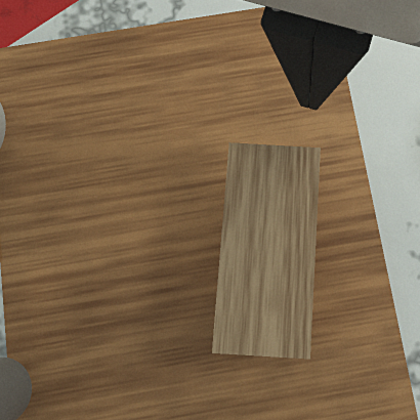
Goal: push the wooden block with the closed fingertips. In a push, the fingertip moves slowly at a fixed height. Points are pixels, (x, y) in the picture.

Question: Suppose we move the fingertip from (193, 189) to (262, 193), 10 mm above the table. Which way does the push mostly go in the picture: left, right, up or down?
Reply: right

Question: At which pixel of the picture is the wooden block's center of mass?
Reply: (270, 252)

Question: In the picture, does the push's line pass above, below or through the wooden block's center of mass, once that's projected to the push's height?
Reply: Above it

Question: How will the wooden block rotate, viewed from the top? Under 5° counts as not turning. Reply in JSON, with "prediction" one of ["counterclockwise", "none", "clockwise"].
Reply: {"prediction": "clockwise"}
